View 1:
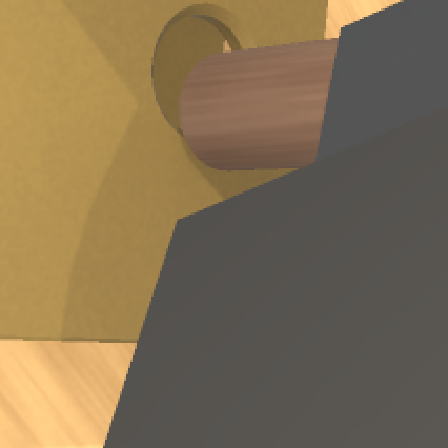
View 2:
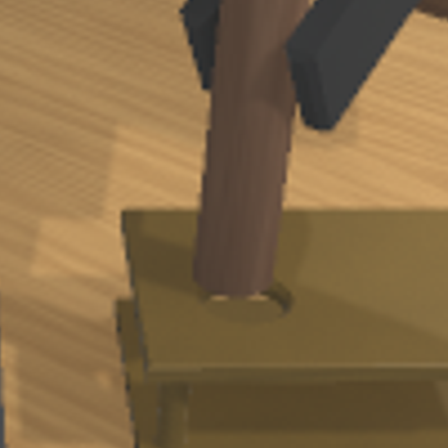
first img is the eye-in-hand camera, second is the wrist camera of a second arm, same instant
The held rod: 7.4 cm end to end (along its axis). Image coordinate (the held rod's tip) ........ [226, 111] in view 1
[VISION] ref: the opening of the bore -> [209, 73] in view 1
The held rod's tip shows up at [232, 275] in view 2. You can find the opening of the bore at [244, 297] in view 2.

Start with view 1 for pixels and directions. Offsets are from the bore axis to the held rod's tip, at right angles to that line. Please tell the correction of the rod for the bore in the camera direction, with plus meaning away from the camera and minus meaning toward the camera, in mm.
-1 mm
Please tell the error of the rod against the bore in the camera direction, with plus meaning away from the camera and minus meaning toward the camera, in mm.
+1 mm
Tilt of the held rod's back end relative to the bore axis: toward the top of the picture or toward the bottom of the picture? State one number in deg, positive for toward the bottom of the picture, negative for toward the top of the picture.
-1
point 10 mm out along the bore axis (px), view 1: [268, 68]
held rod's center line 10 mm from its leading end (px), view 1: [286, 106]
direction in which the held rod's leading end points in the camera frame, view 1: [-0.79, 0.11, 0.61]
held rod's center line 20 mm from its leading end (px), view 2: [244, 173]
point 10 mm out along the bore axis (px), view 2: [250, 247]
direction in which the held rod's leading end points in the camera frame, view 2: [-0.02, 0.81, 0.58]
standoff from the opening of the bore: 2 mm
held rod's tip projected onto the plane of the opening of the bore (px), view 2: [231, 284]
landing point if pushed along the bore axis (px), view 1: [216, 112]
